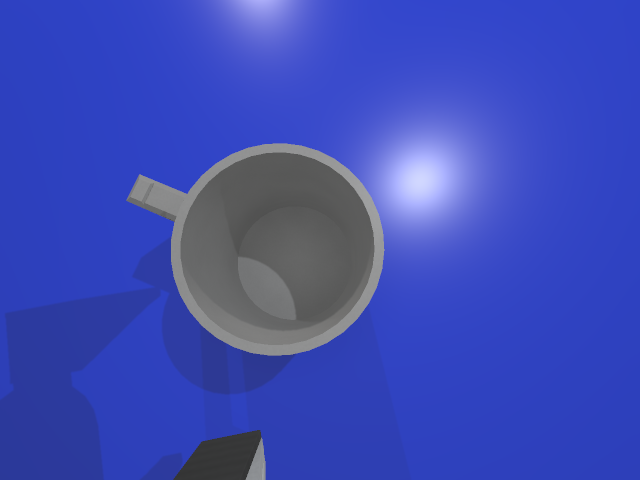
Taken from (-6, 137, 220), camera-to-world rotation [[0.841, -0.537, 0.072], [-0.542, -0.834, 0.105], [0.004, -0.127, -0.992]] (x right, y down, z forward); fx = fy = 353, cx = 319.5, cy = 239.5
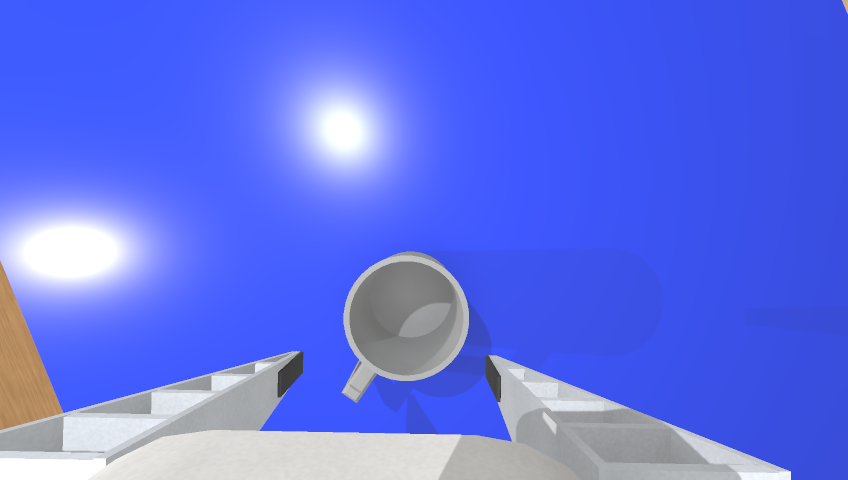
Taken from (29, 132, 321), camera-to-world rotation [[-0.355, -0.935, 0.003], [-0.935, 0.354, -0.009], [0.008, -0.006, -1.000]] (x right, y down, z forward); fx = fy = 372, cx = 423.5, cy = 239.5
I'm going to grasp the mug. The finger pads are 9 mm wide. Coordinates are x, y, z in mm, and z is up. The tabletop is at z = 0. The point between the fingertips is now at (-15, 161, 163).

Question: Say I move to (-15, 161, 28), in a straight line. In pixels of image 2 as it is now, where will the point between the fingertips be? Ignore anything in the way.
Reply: (406, 307)

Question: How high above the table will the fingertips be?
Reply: 28 mm

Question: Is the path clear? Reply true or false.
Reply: false
